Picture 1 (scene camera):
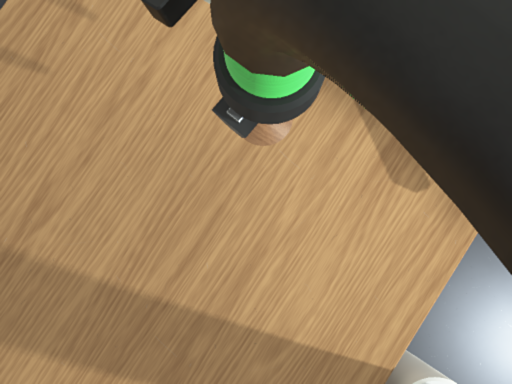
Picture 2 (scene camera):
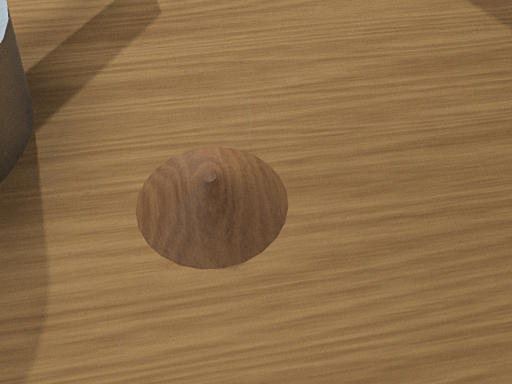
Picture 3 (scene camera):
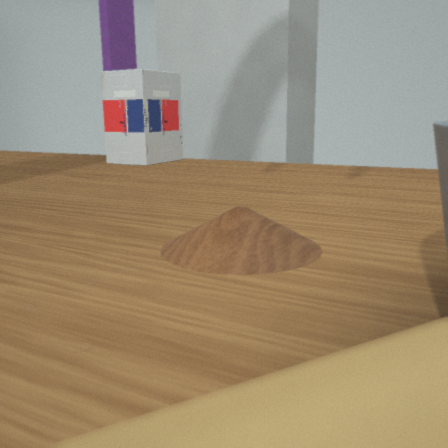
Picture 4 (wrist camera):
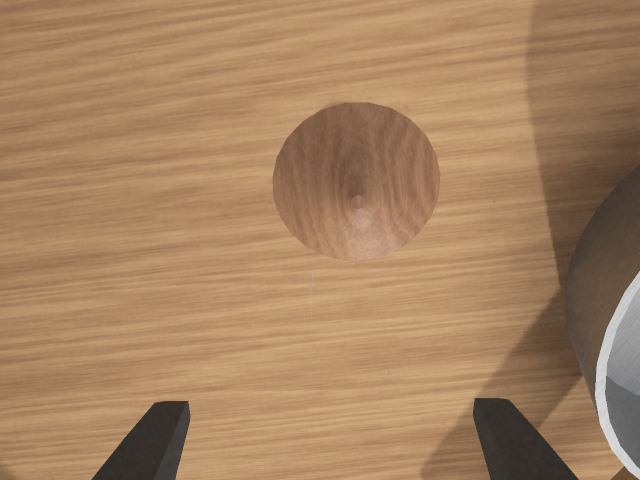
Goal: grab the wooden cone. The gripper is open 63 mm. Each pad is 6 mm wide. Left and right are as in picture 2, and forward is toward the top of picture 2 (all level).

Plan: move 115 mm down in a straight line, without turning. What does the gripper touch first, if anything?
The wooden cone
